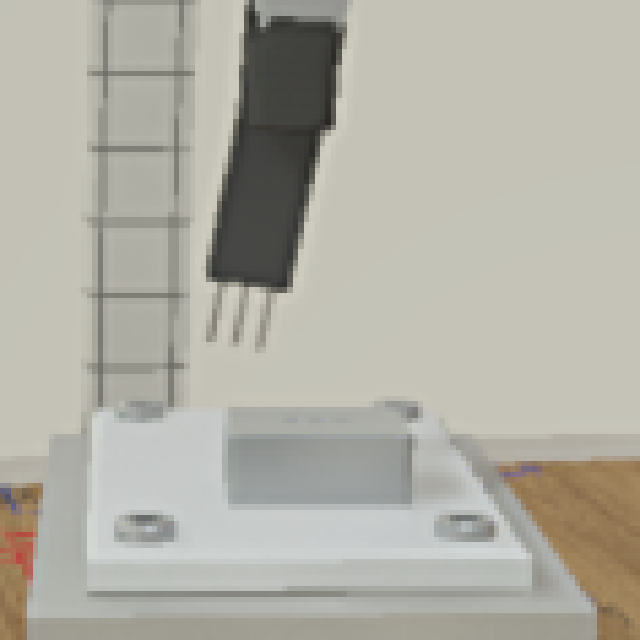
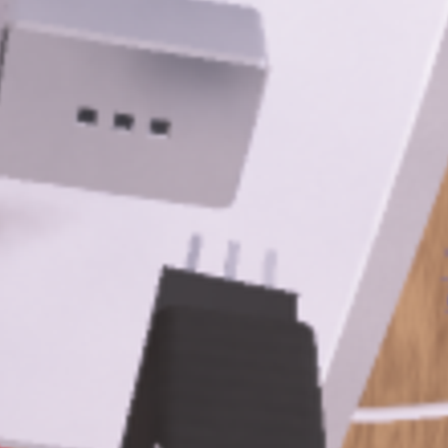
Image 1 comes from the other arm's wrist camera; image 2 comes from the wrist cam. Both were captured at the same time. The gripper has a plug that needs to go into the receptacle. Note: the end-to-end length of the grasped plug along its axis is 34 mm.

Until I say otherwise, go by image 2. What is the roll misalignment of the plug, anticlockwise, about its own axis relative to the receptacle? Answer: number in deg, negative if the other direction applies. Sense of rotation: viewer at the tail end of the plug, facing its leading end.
1.1

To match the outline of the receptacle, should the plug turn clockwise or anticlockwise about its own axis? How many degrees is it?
clockwise, 1.1°

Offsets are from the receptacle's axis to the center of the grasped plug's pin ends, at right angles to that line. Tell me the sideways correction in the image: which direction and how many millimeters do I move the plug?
Left, 7.1 mm

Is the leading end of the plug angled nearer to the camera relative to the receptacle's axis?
no

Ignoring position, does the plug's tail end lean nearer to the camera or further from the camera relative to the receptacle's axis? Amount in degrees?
nearer, 8.0°

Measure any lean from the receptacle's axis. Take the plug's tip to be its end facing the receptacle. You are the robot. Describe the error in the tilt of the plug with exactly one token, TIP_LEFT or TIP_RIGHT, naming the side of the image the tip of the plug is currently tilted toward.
TIP_RIGHT

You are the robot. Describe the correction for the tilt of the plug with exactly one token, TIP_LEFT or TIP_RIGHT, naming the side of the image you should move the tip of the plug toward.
TIP_LEFT

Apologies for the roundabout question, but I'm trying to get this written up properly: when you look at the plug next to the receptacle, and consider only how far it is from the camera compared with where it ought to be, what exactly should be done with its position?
Move it closer to the camera
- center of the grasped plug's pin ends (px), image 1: (234, 344)
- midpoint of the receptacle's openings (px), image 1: (317, 419)
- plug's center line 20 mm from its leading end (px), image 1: (273, 152)
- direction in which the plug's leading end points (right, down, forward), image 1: [-0.25, 0.90, 0.36]
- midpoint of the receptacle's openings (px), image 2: (122, 122)
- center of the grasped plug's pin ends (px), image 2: (233, 246)
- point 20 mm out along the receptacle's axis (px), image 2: (119, 318)
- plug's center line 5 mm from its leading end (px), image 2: (227, 287)
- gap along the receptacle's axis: 0.0070 m
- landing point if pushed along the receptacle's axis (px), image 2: (227, 184)
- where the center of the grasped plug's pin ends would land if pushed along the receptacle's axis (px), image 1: (233, 411)

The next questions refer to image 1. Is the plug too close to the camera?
No.
